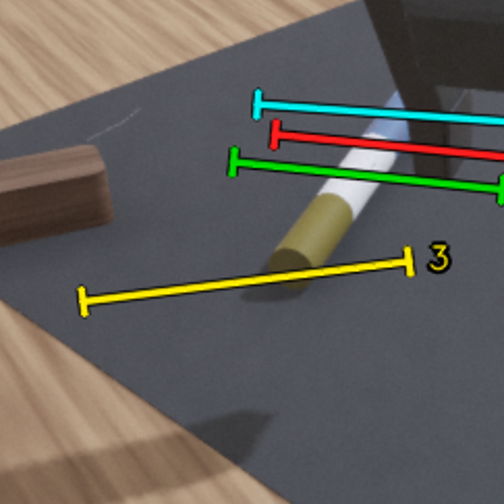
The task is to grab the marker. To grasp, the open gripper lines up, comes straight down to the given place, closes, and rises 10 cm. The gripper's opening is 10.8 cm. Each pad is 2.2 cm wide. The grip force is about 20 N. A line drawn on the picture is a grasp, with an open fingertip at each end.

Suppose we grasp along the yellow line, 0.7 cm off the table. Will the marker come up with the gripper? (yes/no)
no
